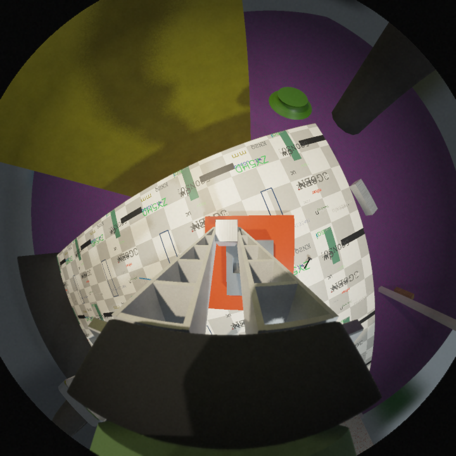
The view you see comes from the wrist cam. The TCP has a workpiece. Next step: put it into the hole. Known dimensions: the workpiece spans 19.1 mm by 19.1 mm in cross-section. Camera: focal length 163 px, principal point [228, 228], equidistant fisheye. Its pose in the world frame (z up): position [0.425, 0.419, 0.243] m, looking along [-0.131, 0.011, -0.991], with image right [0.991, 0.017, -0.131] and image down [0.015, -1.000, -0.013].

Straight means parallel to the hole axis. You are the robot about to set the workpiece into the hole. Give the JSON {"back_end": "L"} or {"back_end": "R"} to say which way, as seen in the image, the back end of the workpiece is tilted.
{"back_end": "R"}
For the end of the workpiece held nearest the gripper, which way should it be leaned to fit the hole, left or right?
left
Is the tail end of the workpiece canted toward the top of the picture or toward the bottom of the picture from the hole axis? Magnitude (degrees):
9° up
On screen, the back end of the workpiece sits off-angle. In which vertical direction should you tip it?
Down
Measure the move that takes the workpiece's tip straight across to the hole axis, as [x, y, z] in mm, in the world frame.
[16.7, -36.4, 0.0]
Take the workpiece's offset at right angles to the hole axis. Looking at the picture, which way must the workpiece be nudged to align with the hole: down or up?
Down
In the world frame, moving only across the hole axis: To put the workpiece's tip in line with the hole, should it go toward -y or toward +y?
-y
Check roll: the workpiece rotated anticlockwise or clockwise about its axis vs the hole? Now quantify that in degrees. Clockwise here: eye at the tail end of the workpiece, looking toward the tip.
0°
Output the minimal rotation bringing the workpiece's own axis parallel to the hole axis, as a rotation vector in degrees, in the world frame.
[9, -7, 0]
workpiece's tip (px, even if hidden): [226, 238]
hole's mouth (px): [240, 265]
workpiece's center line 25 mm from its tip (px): [226, 235]
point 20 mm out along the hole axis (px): [239, 268]
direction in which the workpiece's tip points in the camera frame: [0.00, 0.17, 0.99]
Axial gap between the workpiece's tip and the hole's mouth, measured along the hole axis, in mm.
Unclear from nearly end-on: roughly 6 to 29 mm. A look from the side would settle it.
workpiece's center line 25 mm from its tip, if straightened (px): [223, 239]
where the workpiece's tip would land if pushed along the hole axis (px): [228, 237]
